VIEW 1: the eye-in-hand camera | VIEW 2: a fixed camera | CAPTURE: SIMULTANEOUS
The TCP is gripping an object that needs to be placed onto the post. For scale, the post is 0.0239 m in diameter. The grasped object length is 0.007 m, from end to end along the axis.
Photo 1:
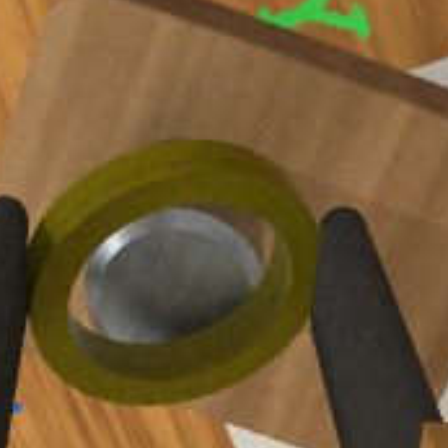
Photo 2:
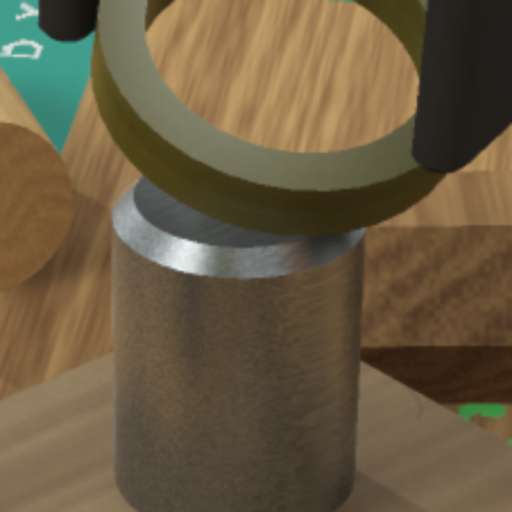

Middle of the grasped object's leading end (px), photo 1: (167, 260)
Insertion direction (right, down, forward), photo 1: [0.06, -0.32, 0.95]
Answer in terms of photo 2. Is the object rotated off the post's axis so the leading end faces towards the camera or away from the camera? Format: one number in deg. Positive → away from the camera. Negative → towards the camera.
+22.7
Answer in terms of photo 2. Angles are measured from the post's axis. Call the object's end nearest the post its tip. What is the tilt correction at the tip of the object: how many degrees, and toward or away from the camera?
22.7° toward the camera
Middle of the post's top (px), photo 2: (239, 196)
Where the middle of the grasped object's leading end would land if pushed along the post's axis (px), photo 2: (278, 157)
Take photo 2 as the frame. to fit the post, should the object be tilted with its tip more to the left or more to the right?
right
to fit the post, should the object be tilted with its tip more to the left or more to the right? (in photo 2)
right
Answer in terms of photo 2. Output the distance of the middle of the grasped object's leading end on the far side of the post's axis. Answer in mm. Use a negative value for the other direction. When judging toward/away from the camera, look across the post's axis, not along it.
+8.2
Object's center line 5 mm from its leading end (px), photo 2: (288, 49)
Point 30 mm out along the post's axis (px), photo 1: (162, 422)
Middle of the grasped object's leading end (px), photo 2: (280, 86)
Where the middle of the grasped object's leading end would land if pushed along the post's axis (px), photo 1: (170, 236)
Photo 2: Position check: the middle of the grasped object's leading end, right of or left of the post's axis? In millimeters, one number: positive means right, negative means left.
+3.5
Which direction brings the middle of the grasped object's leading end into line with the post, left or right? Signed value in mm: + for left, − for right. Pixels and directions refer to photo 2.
+3.5
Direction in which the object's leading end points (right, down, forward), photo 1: [-0.25, -0.56, 0.79]
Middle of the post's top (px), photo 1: (174, 300)
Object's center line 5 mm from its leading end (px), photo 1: (178, 286)
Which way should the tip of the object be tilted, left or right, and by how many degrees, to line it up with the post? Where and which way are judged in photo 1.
Right, 18.7 degrees
